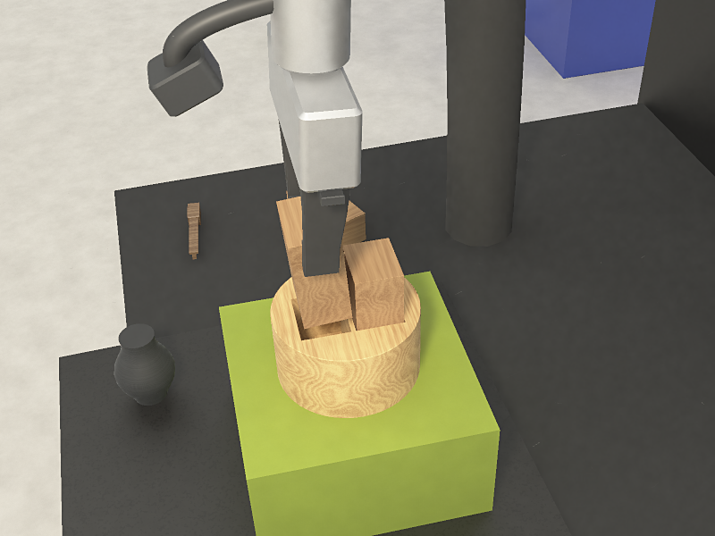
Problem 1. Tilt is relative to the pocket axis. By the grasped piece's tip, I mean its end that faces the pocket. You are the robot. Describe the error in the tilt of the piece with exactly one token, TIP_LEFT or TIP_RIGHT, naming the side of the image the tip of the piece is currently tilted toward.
TIP_RIGHT

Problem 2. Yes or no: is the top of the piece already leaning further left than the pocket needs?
yes

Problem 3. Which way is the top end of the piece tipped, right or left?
It's tipped left.

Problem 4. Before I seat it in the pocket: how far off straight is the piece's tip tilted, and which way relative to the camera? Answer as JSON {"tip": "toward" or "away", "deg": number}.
{"tip": "away", "deg": 9}

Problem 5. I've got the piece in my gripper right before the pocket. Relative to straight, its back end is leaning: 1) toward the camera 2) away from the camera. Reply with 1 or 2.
1

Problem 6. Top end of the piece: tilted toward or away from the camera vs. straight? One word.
toward

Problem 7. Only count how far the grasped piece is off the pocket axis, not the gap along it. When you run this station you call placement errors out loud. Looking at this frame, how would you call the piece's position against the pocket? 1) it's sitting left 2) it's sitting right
2

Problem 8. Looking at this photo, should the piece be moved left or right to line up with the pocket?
It should be moved left.

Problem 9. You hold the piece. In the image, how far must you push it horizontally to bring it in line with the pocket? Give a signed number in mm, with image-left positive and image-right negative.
+2.1 mm
